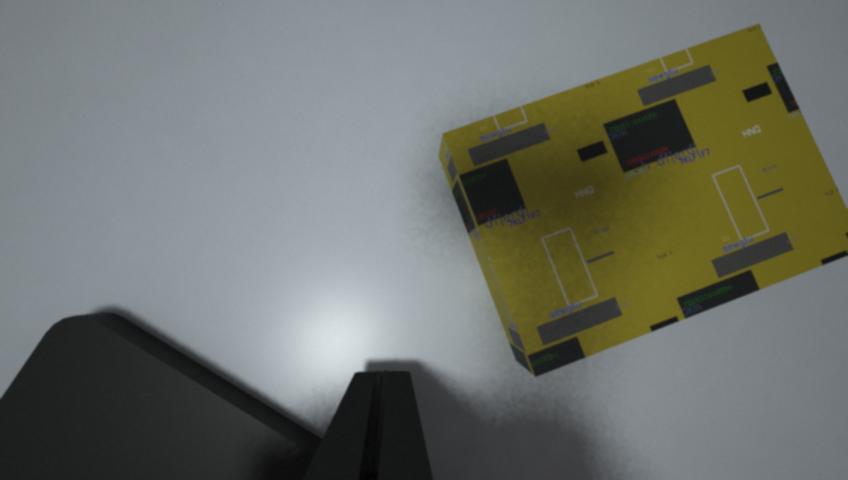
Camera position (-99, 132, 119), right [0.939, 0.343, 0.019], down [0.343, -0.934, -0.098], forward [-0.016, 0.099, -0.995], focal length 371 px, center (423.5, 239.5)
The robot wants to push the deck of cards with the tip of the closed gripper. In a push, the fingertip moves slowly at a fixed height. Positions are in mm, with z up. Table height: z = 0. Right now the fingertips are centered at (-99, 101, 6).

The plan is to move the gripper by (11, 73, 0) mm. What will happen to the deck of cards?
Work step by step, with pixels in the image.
The push goes from (383, 377) to (497, 163).
In the image, it goes mostly up.
The center of mass is at (632, 198). Projected to the push's height, it's at (626, 200).
The push's line passes left of the center of mass.
Pushing up, left of the center of mass, turns it clockwise.
Answer: It slides, and turns clockwise by about 20° (seen from above).
